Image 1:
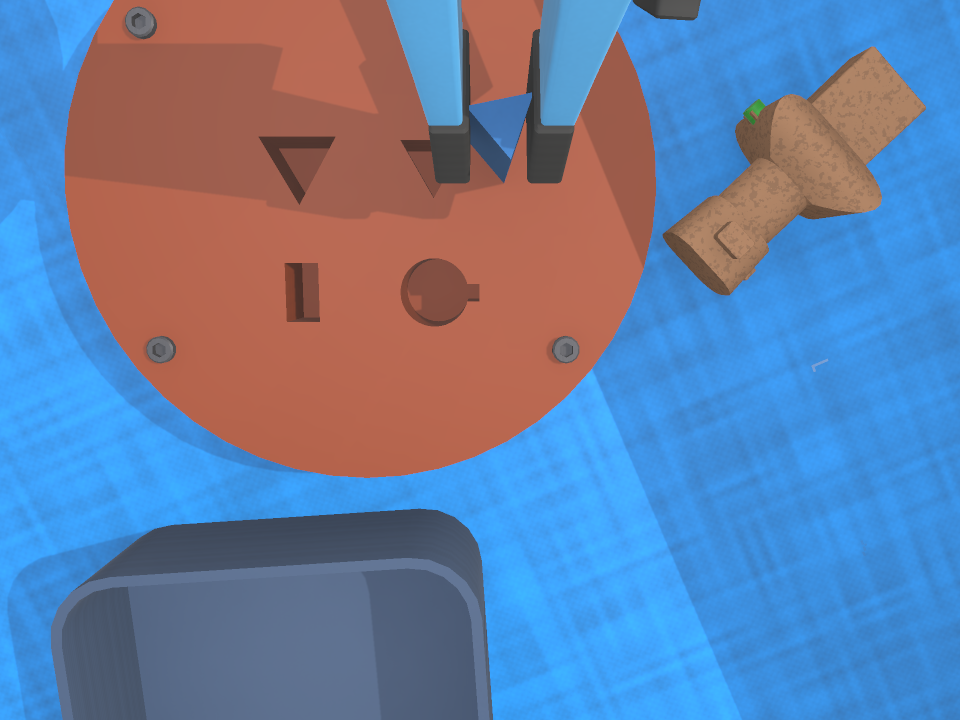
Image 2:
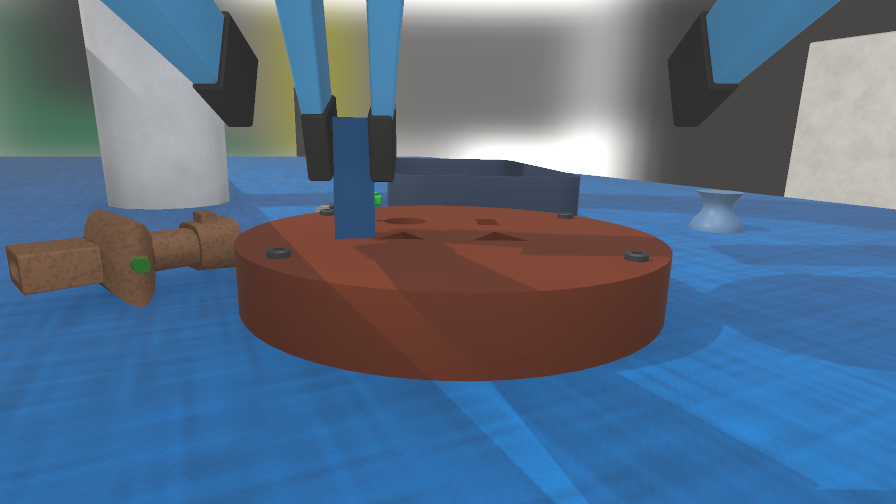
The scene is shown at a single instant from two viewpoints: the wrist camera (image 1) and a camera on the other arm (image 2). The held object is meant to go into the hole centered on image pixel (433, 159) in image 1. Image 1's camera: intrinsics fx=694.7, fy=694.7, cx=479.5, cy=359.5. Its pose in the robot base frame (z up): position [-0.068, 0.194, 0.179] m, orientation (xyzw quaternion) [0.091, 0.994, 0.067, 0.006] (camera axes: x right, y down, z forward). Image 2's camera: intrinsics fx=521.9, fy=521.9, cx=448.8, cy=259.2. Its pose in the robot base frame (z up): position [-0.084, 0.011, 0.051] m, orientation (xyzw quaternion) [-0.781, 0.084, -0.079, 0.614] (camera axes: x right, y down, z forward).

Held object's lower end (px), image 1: (498, 152)
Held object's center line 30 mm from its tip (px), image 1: (502, 125)
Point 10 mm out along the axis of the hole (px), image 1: (430, 152)
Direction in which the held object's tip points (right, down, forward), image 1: [0.00, -0.13, 0.99]
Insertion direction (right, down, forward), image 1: [0.00, -0.13, 0.99]
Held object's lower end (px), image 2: (354, 236)
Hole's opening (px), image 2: (401, 236)
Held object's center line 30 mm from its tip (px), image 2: (352, 135)
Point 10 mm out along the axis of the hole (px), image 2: (401, 204)
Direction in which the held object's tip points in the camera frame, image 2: [-0.02, 0.97, 0.23]
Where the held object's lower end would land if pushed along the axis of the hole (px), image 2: (354, 236)
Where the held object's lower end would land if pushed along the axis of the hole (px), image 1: (498, 152)
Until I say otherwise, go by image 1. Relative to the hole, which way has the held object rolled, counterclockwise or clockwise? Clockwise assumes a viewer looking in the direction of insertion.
Counterclockwise
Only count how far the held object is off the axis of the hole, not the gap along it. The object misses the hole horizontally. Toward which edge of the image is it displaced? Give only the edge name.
right
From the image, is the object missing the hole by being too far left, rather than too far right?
No
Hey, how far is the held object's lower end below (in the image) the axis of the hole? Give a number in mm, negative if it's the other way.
-1.5
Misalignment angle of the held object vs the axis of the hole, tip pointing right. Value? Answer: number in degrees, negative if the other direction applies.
0
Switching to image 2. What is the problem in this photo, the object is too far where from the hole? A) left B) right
A
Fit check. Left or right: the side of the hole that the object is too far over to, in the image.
Left
